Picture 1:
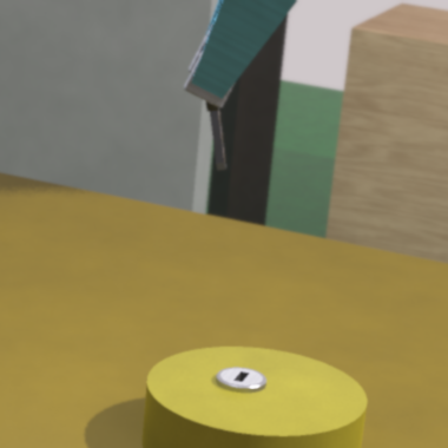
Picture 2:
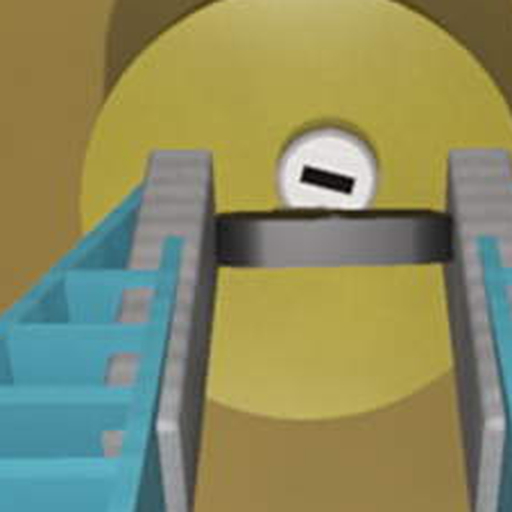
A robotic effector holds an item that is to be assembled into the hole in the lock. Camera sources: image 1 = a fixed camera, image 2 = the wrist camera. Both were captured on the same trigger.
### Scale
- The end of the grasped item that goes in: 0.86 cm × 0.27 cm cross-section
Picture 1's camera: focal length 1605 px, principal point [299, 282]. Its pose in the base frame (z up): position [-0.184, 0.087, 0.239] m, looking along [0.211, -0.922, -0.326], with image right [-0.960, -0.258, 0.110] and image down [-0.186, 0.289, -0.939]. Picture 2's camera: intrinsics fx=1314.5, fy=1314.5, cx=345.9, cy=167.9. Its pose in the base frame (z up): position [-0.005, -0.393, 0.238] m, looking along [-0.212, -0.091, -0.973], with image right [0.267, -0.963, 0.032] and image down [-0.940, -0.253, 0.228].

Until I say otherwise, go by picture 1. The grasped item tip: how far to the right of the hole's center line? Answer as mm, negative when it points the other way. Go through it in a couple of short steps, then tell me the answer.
Leading end at [221, 169], hole at [241, 376]
Gap along the axis ≈ 74.1 mm
Pushed straight in, it lands at [201, 376]
Its miss has a component of 40.1 px left
Scale that way ≈ 2.9 px/mm
Offset = 40.1 / 2.9 = 13.8 mm
=> -13.8
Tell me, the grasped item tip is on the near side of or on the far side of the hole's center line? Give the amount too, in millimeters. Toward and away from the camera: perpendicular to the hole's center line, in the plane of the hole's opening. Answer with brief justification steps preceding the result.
Picture 1: leading end at [221, 169], hole at [241, 376]
Picture 2: leading end at [312, 218], hole at [327, 180]
Let g be the gap along the axis, d the offset away from picture 1's camera, and s the offset to the right in picture 1
s ≈ -13.8 mm
In picture 1 it looks 67.2 mm out along the axis: 0.92 g + 0.38 d + 0.01 s = 67.2
In picture 2 it looks -2.0 mm across the axis (right is positive): 1.0 d - 0.07 s = -2.0
Solving: g = 74.4 mm, d = -3.0 mm
=> Near side, 3.0 mm
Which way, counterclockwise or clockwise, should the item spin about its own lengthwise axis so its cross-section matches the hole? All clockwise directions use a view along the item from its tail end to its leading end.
Clockwise
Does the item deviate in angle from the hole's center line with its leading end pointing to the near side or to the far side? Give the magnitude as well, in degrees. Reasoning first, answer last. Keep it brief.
Leading end at [221, 169]
20 mm back along its center line: [214, 109]
If it were straight, that would be at [227, 109]
The difference has a component of 0.7 px to the far side
At about 0.71 px/mm, that's 0.7 / 0.71 = 1.0 mm
Its tail end leans asin(1.0 / 20) = 3° that way, so its leading end points to the near side
=> Near side, 3°
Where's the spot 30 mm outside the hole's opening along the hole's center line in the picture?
[250, 295]
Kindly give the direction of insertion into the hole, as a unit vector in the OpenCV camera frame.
[-0.11, 0.94, 0.33]
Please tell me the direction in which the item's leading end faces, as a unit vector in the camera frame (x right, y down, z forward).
[0.11, 0.95, 0.28]
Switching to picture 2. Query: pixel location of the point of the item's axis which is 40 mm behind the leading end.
[338, 243]
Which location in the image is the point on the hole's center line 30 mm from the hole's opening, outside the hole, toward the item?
[331, 229]
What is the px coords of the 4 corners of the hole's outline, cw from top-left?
[303, 163], [356, 177], [351, 196], [298, 182]
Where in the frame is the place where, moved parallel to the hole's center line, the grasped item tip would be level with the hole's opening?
[309, 98]
